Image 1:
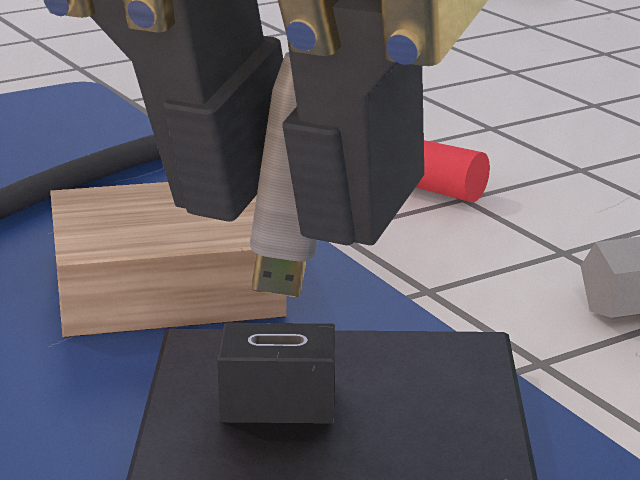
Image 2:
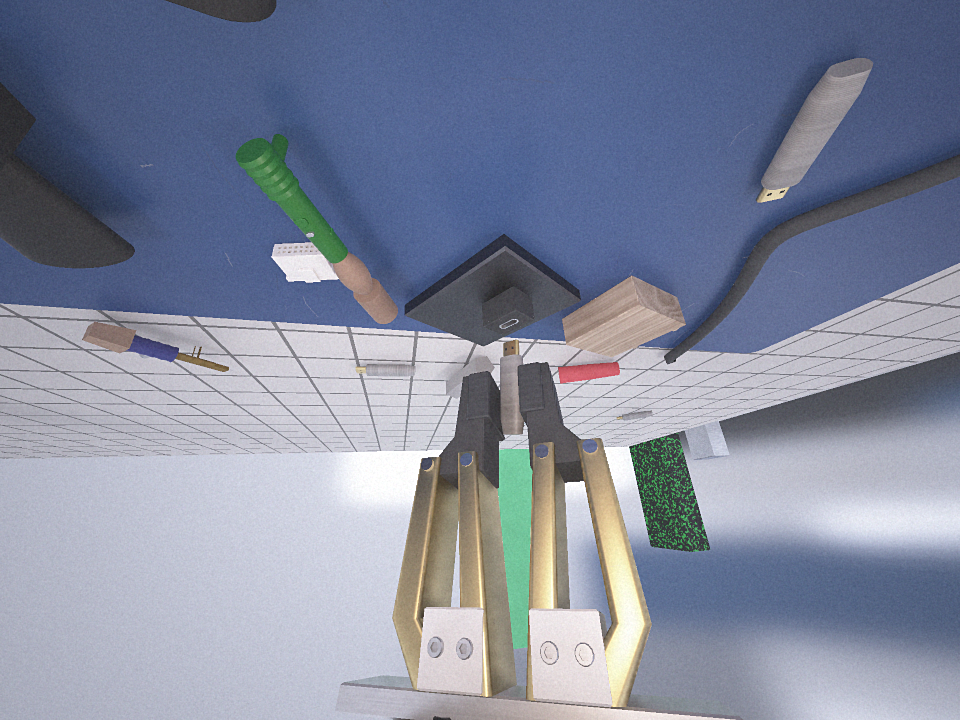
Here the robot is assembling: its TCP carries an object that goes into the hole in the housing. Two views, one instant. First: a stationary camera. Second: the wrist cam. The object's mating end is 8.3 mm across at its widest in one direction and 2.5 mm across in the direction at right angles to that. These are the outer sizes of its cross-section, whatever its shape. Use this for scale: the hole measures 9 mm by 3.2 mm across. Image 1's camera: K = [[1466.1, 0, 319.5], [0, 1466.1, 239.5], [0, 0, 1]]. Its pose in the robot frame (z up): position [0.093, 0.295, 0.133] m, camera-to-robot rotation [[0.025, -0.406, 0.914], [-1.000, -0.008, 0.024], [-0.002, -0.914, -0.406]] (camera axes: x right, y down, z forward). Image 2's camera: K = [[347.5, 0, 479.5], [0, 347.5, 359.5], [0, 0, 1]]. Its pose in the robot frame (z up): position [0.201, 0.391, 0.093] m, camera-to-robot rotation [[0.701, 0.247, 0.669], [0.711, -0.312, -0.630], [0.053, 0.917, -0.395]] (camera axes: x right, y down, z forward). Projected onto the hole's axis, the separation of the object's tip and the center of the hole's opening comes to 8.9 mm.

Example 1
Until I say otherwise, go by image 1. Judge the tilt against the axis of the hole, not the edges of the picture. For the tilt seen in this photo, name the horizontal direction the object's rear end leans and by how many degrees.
Right, 9°
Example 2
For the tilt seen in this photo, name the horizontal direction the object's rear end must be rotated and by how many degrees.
Left, 9°
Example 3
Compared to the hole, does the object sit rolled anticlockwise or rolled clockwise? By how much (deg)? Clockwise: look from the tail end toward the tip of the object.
anticlockwise, 1 degree
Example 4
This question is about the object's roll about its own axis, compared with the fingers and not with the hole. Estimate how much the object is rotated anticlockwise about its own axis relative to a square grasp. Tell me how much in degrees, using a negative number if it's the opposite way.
27
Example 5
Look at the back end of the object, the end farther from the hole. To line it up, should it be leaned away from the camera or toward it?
Toward it
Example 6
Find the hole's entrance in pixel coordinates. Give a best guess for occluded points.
[277, 340]
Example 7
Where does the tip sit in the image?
[275, 291]
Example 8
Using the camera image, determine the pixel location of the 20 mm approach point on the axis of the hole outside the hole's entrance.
[275, 230]
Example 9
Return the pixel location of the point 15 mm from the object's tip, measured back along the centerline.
[289, 206]
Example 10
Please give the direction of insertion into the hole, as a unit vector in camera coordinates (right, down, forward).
[0.00, 0.91, 0.41]
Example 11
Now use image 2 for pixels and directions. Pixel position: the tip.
[510, 341]
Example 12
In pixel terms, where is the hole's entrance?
[508, 323]
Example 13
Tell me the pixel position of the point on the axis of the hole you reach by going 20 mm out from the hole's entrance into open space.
[512, 365]
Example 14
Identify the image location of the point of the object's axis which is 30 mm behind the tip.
[512, 410]
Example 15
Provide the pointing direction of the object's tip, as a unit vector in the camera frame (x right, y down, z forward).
[0.00, -0.97, 0.24]
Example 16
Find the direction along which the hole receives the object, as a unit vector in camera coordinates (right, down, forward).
[-0.05, -0.92, 0.39]
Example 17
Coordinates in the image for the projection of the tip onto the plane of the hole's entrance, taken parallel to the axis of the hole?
[509, 323]
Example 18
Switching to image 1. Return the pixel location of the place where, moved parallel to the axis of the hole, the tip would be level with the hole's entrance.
[276, 339]
